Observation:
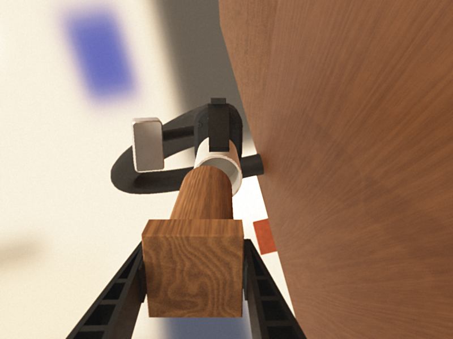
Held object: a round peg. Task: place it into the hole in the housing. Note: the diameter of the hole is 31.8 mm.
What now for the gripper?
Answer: Shift the round peg 7 mm right and 2 mm away from the camera. Then slide it straight in.
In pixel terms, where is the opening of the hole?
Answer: x=217, y=179
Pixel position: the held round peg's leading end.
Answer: x=206, y=189
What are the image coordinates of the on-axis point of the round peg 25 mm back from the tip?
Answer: x=204, y=206
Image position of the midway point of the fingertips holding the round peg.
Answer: x=196, y=255
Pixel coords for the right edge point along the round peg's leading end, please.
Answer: x=231, y=190
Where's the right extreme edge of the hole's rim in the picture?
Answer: x=240, y=180
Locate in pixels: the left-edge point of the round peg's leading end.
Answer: x=181, y=188
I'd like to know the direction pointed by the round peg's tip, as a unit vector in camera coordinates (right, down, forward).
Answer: [-0.01, -0.31, 0.95]
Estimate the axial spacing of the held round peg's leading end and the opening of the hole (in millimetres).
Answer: 26
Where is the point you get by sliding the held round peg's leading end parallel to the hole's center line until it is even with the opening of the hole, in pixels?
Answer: x=207, y=175
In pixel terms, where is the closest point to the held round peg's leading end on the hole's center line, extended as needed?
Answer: x=217, y=193
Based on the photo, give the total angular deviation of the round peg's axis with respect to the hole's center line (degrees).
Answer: 1
